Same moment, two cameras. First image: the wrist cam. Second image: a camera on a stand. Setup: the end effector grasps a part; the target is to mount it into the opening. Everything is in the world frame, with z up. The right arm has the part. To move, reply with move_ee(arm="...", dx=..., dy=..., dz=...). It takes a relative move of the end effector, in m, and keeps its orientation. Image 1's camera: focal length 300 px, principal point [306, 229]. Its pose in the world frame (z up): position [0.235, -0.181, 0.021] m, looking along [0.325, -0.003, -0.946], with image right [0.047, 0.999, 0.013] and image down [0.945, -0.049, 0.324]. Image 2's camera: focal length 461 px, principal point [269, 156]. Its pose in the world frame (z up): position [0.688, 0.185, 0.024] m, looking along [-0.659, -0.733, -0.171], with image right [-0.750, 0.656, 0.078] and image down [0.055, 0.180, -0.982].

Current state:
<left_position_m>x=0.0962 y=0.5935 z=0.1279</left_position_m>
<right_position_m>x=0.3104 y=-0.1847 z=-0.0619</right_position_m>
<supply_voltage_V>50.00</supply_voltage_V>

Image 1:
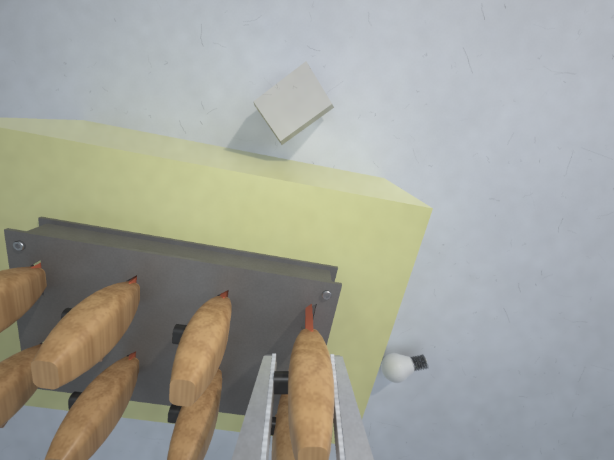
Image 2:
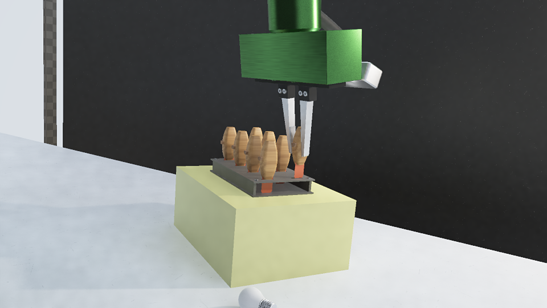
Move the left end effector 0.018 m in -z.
move_ee(arm="left", dx=0.0000, dy=0.0000, dz=-0.0180)
